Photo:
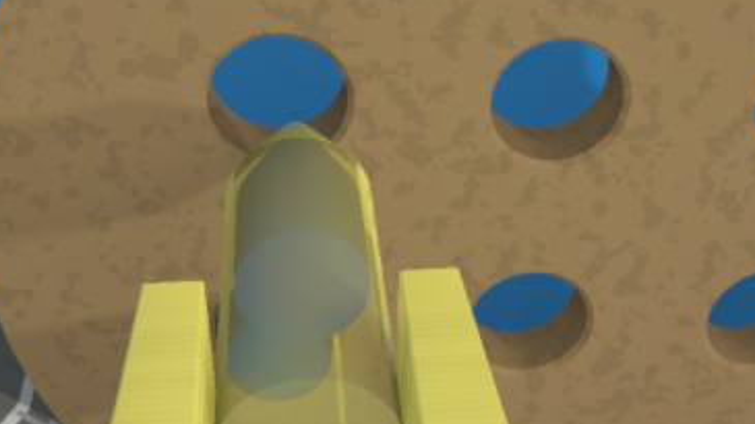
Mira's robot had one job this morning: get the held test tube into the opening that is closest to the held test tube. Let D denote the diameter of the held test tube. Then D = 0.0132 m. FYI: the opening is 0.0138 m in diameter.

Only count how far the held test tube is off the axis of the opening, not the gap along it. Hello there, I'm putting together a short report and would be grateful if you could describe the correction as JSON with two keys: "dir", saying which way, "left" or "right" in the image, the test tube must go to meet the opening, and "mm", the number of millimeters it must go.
{"dir": "left", "mm": 2}
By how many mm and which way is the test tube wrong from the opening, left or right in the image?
2 mm right
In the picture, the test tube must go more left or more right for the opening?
More left
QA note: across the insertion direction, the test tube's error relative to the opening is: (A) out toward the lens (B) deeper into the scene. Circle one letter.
B
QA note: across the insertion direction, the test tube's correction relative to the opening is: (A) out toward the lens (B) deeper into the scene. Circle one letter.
A
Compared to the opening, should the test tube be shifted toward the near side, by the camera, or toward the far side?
Toward the near side, 3 mm.
